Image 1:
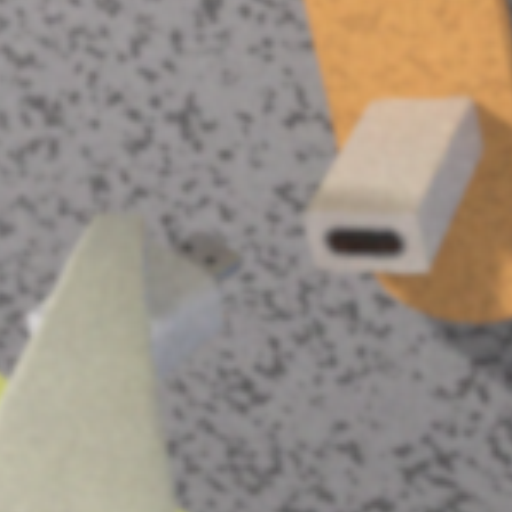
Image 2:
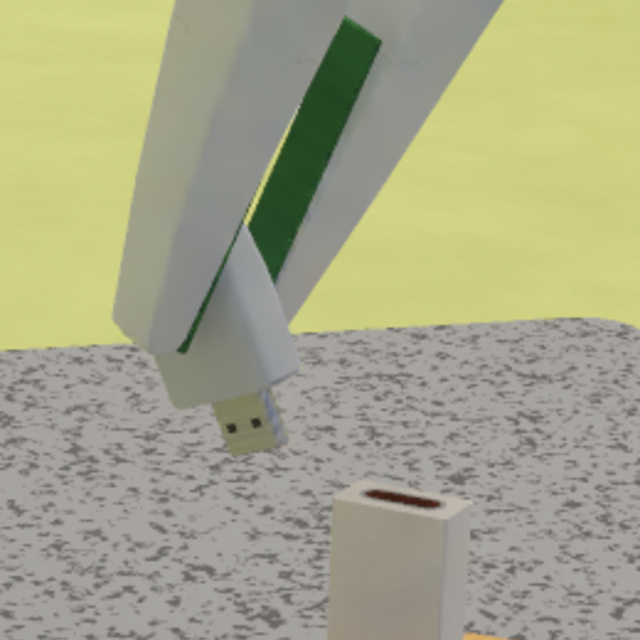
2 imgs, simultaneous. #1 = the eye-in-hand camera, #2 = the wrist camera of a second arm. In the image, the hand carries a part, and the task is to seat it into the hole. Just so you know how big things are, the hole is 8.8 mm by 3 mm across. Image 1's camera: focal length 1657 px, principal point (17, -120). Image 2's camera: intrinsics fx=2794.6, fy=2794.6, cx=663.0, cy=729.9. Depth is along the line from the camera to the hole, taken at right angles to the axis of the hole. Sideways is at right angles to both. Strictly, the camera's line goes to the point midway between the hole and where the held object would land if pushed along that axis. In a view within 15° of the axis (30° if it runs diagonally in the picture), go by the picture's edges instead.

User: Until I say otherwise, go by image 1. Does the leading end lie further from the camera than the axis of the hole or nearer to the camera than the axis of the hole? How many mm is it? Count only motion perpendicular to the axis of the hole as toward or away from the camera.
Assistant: further, 10.3 mm
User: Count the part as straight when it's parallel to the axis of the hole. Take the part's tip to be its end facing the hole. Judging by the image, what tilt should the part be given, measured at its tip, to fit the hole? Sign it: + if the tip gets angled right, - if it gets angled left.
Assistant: -17°
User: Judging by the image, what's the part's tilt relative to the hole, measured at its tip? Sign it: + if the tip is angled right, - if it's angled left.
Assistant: 17°
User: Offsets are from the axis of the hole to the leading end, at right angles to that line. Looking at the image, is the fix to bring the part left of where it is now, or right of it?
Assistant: The fix is to bring it right.
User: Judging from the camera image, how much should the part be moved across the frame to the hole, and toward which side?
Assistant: 14.0 mm toward the right
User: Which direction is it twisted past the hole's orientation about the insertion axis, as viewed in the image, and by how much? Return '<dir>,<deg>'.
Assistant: clockwise,11
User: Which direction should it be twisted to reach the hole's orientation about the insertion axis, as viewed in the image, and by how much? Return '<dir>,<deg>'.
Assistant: counterclockwise,11
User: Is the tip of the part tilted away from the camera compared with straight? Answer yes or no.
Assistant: no
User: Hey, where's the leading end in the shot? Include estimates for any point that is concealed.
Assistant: (218, 248)
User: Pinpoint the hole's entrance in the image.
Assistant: (364, 242)
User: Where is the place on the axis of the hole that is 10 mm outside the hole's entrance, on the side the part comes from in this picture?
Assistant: (339, 289)
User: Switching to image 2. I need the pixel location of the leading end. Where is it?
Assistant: (261, 450)
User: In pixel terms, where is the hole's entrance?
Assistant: (402, 499)
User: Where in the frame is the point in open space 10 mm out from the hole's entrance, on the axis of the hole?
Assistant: (407, 411)
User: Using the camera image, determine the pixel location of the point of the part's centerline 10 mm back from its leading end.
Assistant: (229, 365)
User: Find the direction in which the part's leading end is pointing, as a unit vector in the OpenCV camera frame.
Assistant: [0.31, 0.91, 0.28]
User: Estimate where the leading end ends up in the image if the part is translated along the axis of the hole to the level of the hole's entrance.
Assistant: (260, 471)
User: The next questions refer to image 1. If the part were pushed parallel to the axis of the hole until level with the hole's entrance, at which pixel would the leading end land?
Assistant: (226, 237)
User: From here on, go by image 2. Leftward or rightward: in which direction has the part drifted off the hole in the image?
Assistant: Leftward
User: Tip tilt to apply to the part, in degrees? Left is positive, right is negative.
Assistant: +22°
